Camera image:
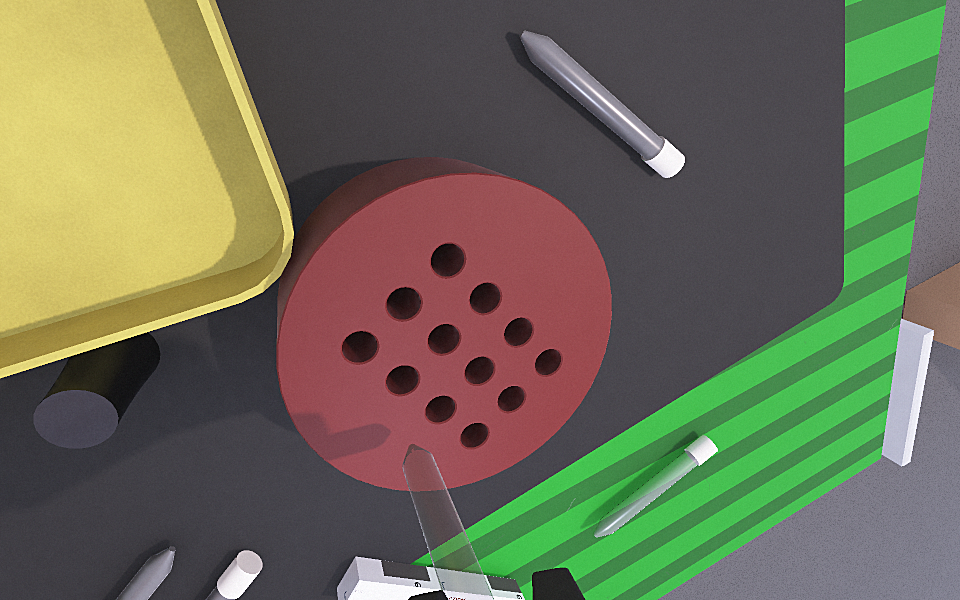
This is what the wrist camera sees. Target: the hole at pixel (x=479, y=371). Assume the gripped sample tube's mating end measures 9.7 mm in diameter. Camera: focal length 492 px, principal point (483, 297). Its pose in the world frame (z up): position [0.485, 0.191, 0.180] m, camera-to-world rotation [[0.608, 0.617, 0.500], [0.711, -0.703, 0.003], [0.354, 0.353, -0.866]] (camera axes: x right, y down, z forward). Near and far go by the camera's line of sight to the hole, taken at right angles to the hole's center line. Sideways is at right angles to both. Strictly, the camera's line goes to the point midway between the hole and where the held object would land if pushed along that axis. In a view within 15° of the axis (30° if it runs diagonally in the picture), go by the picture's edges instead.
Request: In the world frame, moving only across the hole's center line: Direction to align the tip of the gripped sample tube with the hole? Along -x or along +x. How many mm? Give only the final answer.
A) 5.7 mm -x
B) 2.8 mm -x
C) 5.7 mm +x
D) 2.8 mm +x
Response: C
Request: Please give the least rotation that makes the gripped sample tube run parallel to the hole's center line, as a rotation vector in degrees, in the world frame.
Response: [2, 3, 0]
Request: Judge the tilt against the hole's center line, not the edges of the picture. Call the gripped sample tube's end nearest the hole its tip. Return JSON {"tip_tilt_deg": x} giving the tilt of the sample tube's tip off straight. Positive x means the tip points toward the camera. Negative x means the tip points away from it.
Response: {"tip_tilt_deg": -3}
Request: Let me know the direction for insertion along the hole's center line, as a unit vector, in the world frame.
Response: [0.00, 0.00, -1.00]
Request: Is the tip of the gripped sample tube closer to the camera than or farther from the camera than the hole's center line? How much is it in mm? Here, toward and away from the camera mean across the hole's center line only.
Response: Farther, 4.7 mm
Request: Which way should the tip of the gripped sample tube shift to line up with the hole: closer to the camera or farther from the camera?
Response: Closer
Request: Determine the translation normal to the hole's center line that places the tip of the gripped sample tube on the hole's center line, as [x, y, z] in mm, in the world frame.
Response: [5.7, 30.7, 0.0]
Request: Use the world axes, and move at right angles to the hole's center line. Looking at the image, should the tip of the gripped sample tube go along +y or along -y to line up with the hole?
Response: +y
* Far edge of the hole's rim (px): (485, 382)
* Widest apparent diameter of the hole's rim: 31 px
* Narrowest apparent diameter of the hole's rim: 25 px
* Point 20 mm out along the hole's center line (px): (502, 402)
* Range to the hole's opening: 17.0 cm
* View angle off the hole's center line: 36 degrees
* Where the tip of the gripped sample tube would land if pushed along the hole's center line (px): (404, 426)
